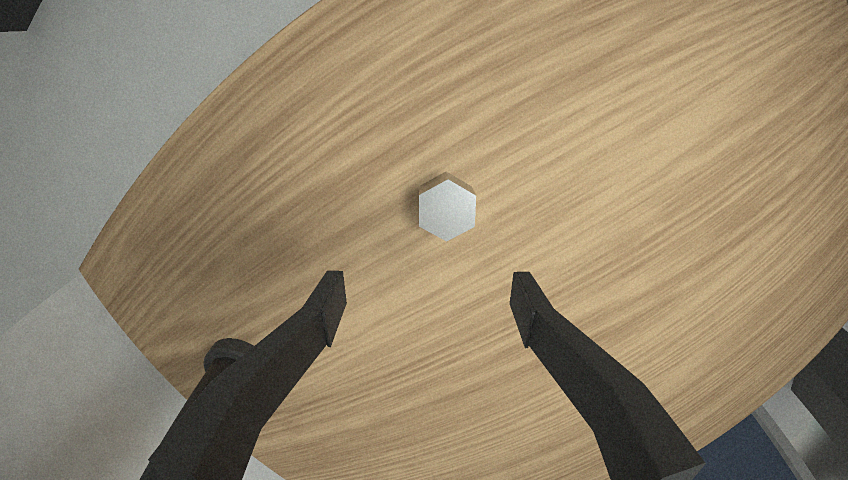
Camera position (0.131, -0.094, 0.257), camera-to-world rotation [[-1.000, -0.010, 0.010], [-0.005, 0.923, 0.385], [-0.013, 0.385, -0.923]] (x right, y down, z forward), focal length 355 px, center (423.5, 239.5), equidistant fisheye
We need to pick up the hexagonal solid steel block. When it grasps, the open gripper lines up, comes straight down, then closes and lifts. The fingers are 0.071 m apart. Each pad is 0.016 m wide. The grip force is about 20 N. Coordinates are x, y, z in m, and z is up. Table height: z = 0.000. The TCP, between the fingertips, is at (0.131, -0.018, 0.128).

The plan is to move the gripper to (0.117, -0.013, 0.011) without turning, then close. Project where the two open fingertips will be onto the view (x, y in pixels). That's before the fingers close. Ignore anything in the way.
(398, 213) and (494, 213)

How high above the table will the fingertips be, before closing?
0.011 m

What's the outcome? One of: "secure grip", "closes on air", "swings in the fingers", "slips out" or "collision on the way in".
secure grip

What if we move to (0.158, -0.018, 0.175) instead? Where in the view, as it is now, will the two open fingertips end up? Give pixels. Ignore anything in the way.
(242, 350) and (452, 362)

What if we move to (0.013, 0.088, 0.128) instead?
(557, 432) and (649, 416)
